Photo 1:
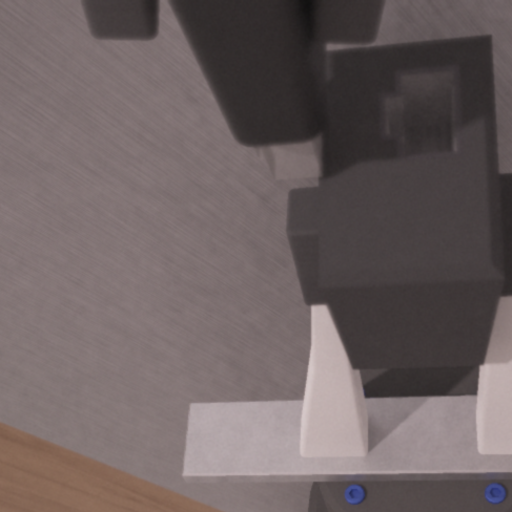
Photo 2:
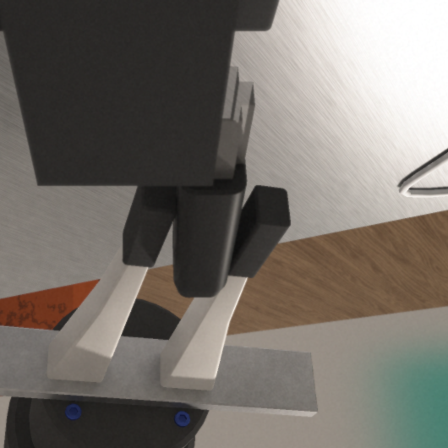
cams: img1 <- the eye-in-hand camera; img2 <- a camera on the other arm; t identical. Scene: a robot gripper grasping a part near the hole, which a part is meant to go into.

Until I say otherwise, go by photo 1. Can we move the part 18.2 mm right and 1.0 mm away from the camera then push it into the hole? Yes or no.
Yes. It's already straight, so go ahead.
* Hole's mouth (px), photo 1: (428,112)
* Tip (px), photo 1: (298,140)
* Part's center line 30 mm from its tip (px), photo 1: (254,7)
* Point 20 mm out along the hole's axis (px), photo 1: (427,26)
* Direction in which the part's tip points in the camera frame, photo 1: [0.19, 0.21, 0.96]
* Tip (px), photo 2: (219,92)
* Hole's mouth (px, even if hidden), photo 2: (107,69)
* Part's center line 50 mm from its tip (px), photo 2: (199,254)
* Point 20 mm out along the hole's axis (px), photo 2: (112,151)
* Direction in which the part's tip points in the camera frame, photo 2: [-0.01, -0.46, -0.89]
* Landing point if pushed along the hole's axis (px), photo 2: (220,85)
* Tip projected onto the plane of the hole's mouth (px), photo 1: (300,145)

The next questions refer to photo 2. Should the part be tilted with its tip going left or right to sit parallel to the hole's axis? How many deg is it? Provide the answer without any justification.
Right, 0.4°

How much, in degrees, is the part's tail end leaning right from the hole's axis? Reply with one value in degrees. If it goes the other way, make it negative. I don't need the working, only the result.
0.4

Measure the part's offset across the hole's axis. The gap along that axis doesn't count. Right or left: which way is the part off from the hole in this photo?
It's off to the right.
